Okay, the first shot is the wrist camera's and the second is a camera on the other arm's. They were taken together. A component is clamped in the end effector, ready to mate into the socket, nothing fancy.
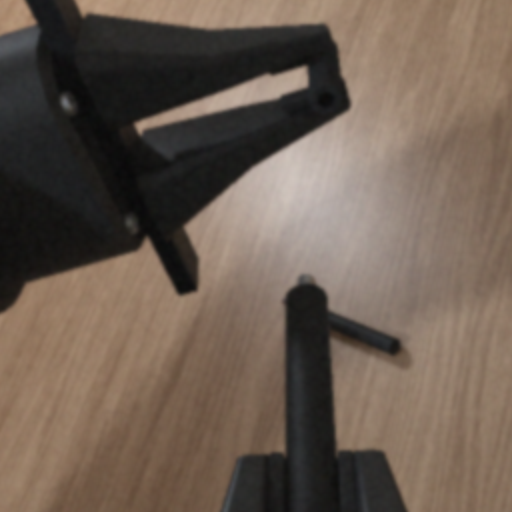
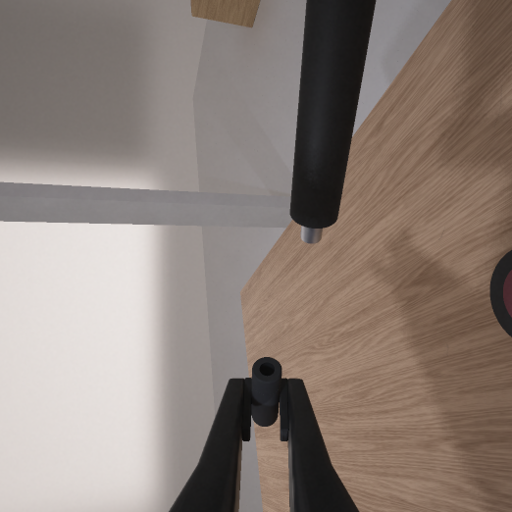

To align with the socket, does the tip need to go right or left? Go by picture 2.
Left
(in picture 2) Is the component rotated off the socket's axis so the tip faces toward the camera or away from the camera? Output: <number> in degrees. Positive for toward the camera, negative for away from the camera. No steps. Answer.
0.0
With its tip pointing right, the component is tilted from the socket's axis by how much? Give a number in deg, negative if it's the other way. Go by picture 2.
0.0
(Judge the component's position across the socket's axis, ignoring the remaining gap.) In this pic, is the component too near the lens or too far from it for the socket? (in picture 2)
Too near
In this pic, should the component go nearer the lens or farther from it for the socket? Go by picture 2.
Farther
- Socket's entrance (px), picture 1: (326, 99)
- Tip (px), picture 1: (305, 280)
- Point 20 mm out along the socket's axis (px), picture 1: (330, 149)
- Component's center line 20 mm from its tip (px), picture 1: (308, 364)
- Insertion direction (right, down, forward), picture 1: [-0.04, -0.61, 0.79]
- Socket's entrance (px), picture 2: (267, 369)
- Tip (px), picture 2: (310, 237)
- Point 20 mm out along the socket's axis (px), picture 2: (269, 320)
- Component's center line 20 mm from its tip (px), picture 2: (325, 121)
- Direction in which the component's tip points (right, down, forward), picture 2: [-0.04, 0.76, 0.65]
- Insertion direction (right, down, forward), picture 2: [-0.04, 0.76, 0.65]
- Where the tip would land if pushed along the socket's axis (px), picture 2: (290, 396)
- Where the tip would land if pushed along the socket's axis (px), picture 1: (301, 129)
